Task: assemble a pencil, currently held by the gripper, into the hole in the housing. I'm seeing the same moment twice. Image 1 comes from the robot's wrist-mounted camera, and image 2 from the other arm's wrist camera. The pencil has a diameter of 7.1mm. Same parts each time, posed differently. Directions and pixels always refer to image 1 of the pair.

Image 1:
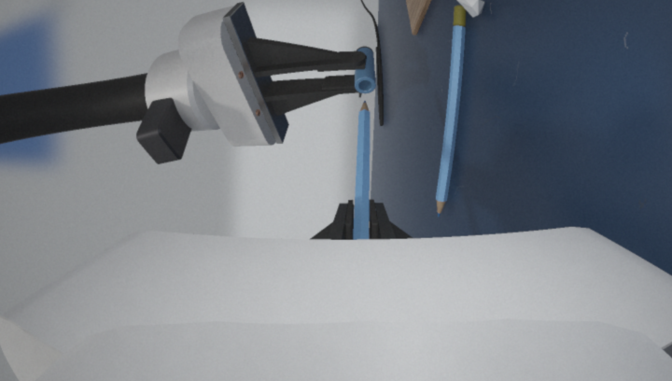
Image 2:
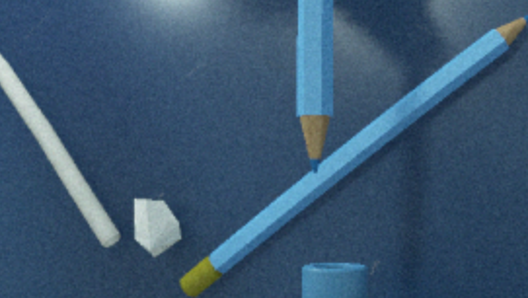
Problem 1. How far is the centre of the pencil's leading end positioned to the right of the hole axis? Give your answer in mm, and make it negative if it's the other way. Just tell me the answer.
0
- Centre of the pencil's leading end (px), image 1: (364, 100)
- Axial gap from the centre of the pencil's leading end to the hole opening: 19 mm

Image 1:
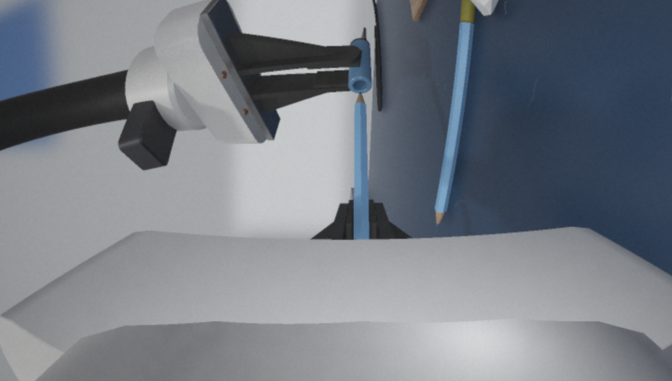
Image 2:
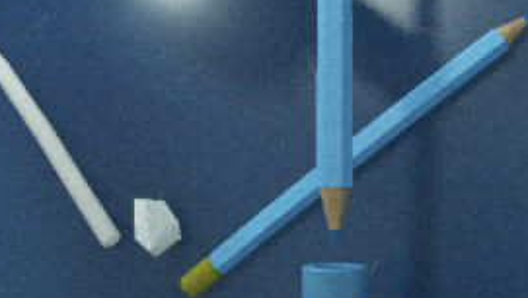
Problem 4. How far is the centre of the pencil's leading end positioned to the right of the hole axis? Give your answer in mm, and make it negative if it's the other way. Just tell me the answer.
0
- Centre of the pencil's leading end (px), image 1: (360, 91)
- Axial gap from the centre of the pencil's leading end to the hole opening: 4 mm

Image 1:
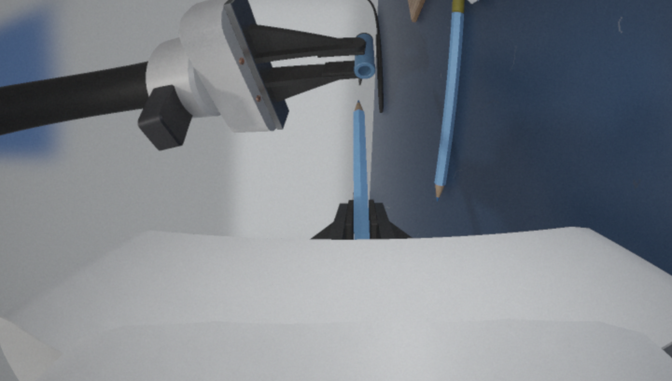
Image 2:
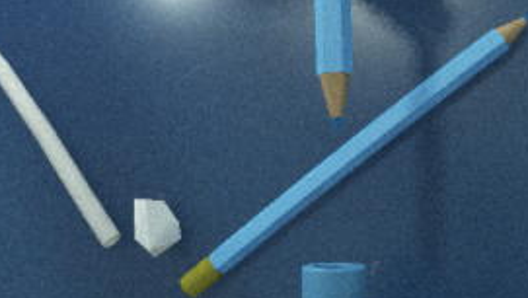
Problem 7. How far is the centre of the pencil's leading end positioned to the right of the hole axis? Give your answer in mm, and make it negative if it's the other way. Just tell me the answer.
-4
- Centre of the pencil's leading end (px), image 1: (358, 100)
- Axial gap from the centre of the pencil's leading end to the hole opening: 26 mm

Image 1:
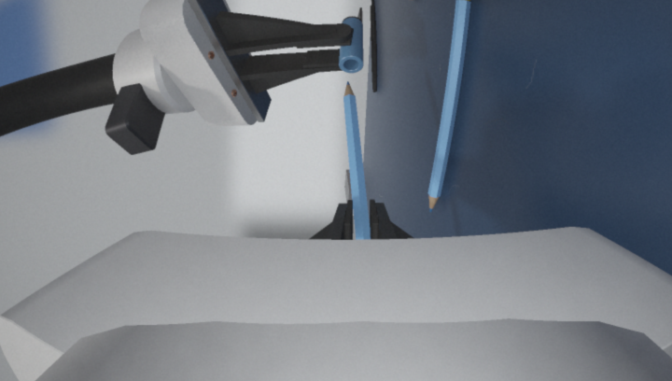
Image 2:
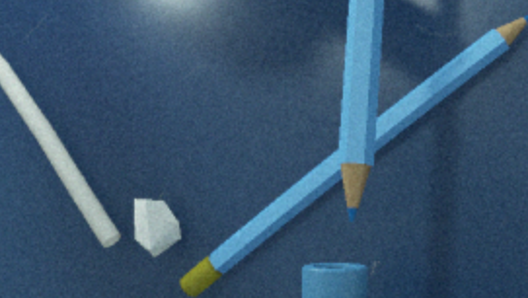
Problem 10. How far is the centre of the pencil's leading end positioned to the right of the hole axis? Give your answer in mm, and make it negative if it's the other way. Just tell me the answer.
-2
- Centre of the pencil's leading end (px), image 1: (347, 81)
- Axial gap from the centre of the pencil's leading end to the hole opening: 9 mm

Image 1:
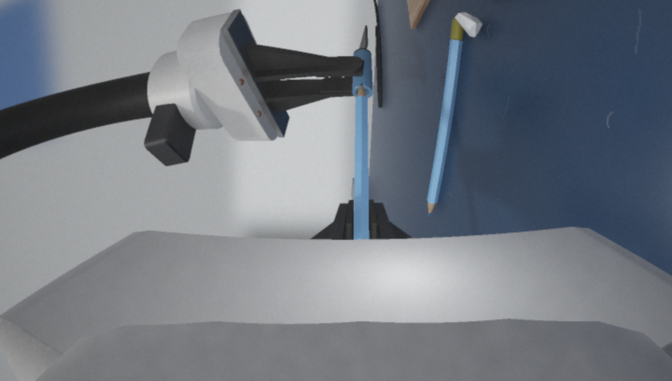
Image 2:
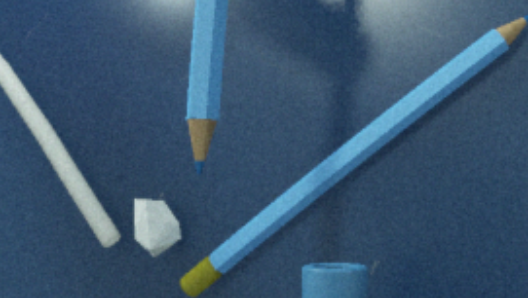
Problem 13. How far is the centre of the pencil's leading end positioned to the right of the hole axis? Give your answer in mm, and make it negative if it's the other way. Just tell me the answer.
-1
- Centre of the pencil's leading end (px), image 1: (361, 83)
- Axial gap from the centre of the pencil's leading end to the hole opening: 19 mm

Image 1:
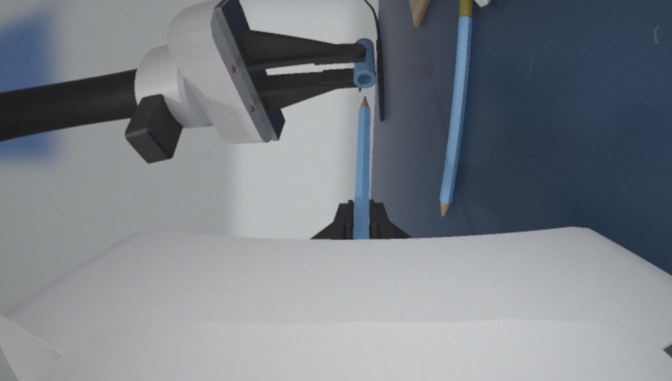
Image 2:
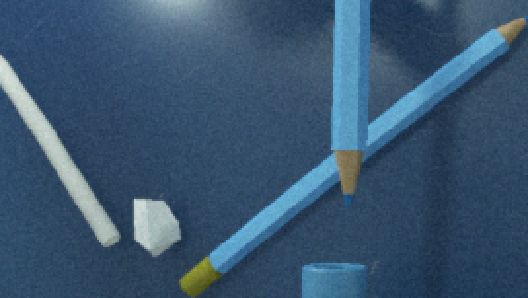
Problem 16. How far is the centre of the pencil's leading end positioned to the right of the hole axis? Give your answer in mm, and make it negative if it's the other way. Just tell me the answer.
0
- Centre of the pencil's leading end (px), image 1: (365, 96)
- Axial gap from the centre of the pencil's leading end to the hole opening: 12 mm
